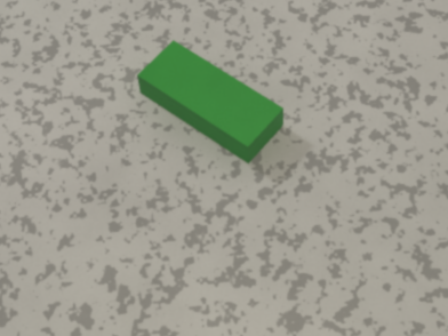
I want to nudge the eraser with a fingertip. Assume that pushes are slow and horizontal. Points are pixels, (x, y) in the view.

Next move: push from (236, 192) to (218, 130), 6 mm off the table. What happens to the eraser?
It slides, and turns counterclockwise by about 20° (seen from above).
